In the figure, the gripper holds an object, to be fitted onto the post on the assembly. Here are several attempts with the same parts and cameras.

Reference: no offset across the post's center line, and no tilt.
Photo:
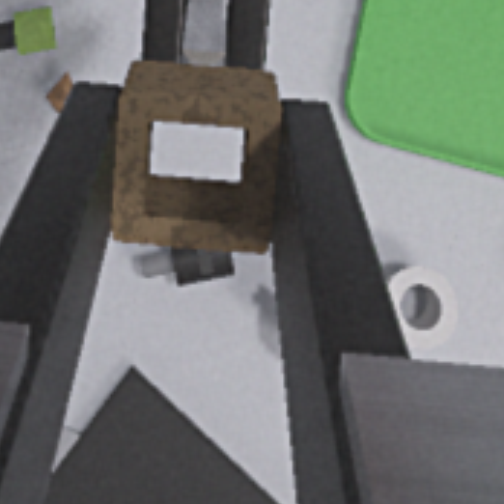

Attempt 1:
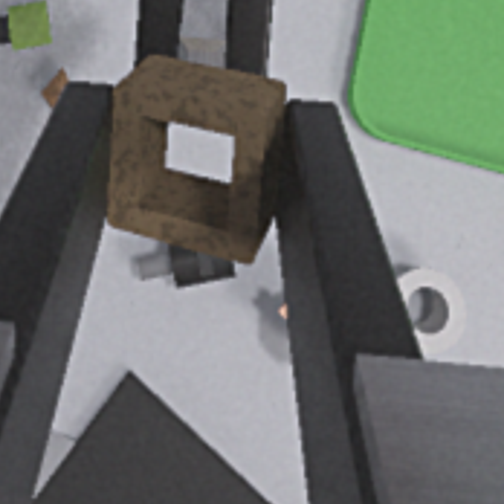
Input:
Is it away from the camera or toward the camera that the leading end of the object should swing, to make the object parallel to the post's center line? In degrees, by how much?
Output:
away, 2 degrees
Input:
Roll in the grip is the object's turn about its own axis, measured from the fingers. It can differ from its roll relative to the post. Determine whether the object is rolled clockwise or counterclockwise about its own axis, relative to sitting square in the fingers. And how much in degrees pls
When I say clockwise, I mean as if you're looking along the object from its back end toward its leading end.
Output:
0 degrees
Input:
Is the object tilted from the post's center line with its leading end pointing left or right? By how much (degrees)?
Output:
right, 18 degrees
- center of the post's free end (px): [200, 64]
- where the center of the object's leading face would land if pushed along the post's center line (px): [212, 96]

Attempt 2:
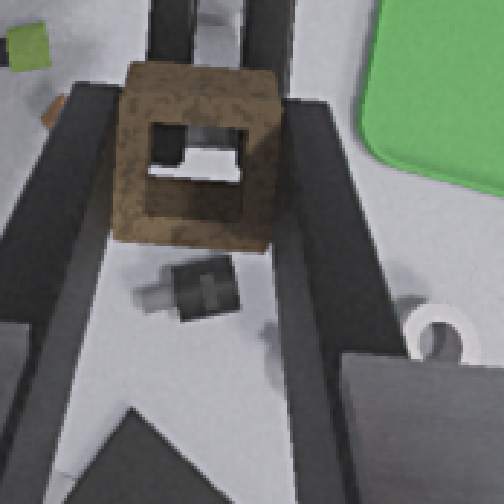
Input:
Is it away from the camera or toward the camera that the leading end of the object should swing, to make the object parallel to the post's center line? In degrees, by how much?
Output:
0 degrees
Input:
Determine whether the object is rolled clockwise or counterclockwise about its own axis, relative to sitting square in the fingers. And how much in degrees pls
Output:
0 degrees
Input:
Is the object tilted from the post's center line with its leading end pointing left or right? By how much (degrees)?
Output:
0 degrees
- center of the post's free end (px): [213, 129]
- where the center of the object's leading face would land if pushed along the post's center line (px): [198, 126]

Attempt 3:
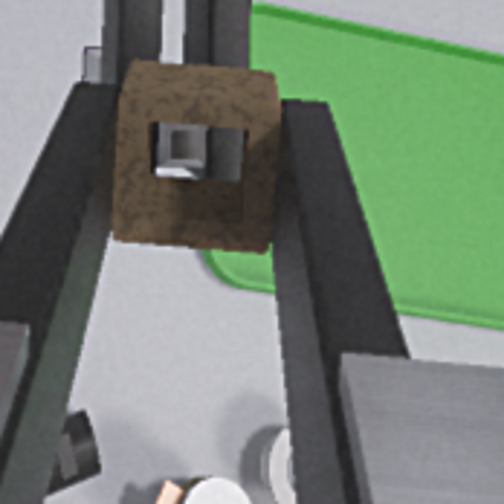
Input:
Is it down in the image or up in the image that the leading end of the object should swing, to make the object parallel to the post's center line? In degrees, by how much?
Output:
down, 12 degrees
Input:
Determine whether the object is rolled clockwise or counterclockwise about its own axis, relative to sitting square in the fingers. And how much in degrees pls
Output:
0 degrees
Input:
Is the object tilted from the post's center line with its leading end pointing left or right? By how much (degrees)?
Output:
right, 16 degrees
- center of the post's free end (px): [184, 144]
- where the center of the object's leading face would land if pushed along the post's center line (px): [183, 123]

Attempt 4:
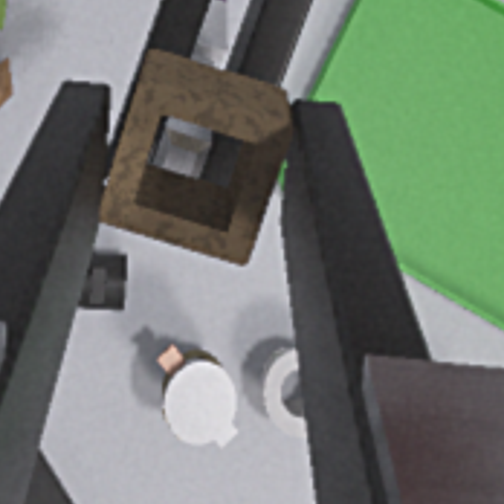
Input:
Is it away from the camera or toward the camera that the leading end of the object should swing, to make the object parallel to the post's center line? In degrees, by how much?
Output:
away, 1 degree
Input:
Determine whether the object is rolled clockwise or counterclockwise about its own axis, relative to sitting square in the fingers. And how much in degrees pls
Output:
clockwise, 13 degrees
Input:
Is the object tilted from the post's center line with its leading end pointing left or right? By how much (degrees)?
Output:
0 degrees
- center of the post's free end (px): [180, 161]
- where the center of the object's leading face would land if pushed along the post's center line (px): [199, 113]

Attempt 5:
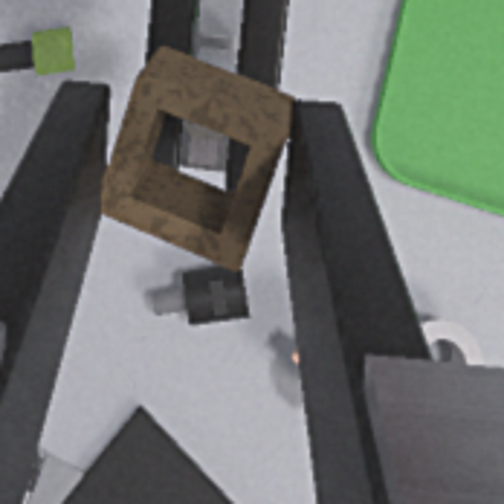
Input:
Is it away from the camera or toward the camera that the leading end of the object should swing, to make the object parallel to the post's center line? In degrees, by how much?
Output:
0 degrees
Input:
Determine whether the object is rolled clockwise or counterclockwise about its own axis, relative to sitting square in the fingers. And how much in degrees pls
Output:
clockwise, 14 degrees
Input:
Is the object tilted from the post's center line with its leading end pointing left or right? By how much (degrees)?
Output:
right, 7 degrees
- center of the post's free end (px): [203, 151]
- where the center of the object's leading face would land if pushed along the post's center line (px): [210, 106]

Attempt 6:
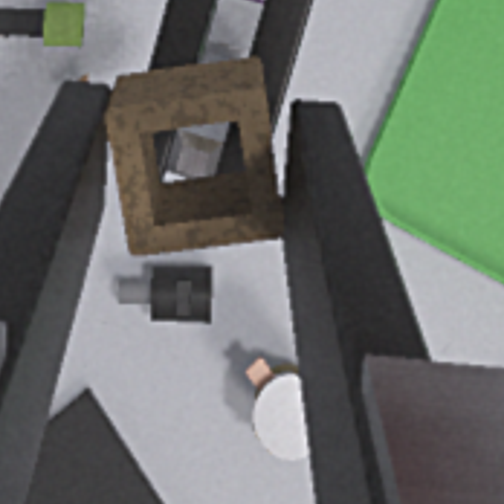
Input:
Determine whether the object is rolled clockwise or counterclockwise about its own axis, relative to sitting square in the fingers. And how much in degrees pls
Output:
counterclockwise, 12 degrees
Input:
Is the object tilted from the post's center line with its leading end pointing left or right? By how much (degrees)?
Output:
left, 7 degrees
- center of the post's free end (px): [192, 161]
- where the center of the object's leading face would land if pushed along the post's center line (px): [205, 111]

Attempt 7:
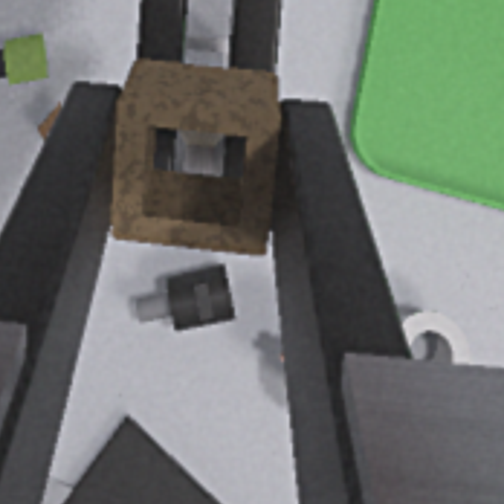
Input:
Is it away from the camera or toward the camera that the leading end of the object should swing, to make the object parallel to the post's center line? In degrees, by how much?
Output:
away, 4 degrees
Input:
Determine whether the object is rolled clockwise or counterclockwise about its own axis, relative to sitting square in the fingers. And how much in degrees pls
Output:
0 degrees
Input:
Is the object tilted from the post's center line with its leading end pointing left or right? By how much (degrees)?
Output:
right, 3 degrees
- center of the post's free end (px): [199, 159]
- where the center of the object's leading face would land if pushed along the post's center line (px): [201, 113]
